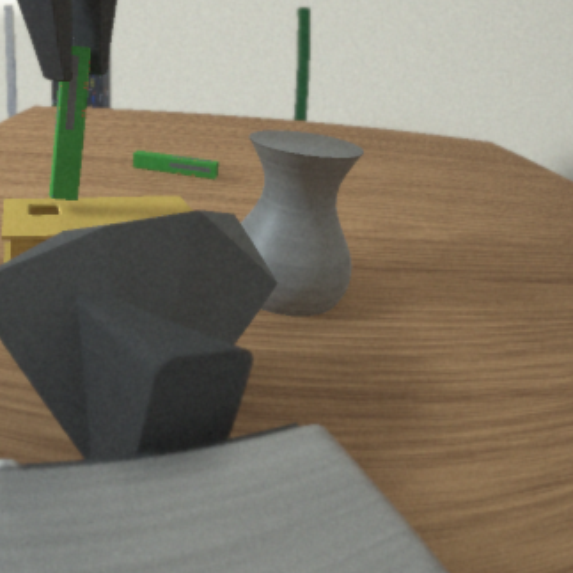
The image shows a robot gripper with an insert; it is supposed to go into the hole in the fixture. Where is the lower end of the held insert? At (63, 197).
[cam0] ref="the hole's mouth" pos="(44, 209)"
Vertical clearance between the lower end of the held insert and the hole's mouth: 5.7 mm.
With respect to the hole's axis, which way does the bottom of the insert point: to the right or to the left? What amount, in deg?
5.1° left

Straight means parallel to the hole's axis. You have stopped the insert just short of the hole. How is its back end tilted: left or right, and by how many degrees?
Right, 5.1°

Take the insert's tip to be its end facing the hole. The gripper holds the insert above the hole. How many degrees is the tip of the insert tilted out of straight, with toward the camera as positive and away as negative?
+9.4°

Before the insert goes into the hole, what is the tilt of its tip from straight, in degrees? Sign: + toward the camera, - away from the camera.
+9.4°

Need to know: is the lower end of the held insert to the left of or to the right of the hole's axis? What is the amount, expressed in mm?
8.6 mm right

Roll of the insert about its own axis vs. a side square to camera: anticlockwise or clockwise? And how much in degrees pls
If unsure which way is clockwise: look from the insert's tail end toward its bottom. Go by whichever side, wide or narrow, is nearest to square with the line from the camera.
Unclear from this view: somewhere between 2.0° anticlockwise and 34.0° anticlockwise. I'd look again from closer, or from another side.

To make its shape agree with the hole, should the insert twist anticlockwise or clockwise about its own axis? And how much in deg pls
Unclear from this view: somewhere between 8.0° clockwise and 23.0° anticlockwise. I'd look again from closer, or from another side.

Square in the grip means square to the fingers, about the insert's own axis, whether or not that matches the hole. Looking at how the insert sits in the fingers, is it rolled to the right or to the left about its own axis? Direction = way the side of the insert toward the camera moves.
left

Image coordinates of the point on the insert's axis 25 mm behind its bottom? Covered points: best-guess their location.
(68, 143)

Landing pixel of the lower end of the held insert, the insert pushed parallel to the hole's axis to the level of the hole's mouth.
(62, 209)
